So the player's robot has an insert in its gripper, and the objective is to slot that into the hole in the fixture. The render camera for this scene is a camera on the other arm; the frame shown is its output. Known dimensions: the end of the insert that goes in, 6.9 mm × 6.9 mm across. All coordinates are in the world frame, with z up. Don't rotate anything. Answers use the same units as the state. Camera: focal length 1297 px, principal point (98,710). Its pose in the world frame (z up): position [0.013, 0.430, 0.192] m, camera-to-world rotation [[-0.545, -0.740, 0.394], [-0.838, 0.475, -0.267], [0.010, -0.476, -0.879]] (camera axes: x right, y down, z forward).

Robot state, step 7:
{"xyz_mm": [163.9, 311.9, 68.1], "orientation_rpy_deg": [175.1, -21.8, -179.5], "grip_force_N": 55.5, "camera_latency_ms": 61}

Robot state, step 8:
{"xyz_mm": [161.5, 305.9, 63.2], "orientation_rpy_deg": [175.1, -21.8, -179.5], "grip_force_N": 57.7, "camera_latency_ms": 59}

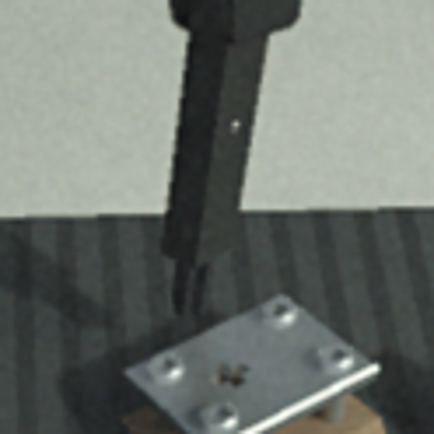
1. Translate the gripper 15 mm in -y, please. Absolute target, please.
[161.5, 290.9, 63.2]

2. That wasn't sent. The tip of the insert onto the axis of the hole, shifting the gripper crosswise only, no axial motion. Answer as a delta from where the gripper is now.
[-17.1, 3.2, 2.9]

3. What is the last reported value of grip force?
57.7 N
